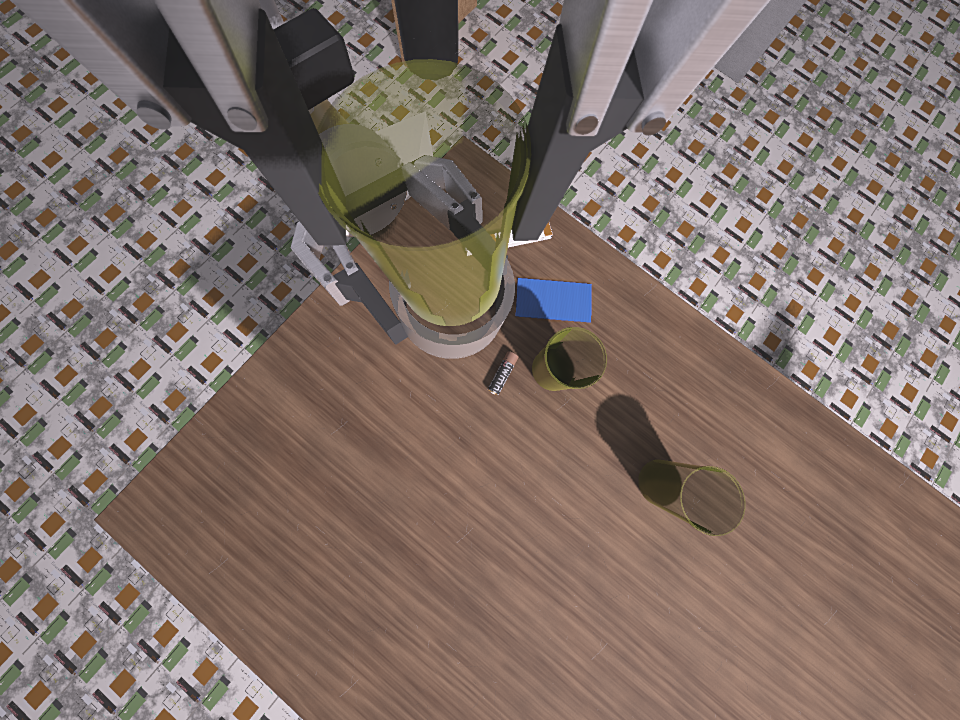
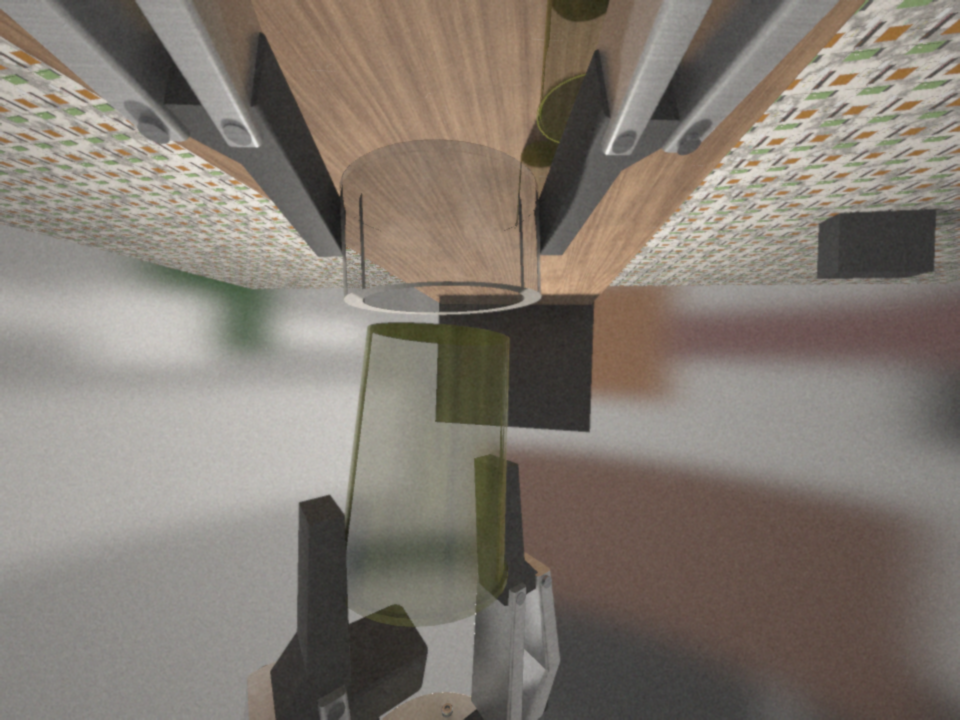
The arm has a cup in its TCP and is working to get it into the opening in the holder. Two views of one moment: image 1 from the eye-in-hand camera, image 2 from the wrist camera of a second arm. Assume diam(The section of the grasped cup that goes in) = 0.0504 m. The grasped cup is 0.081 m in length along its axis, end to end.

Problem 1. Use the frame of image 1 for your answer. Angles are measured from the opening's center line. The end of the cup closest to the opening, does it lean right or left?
It leans right.
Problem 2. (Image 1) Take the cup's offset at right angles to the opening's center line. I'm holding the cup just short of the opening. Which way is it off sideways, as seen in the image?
Left.
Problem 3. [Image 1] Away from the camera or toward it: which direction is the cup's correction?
Away from the camera.
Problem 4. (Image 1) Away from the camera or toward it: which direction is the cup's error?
Toward the camera.
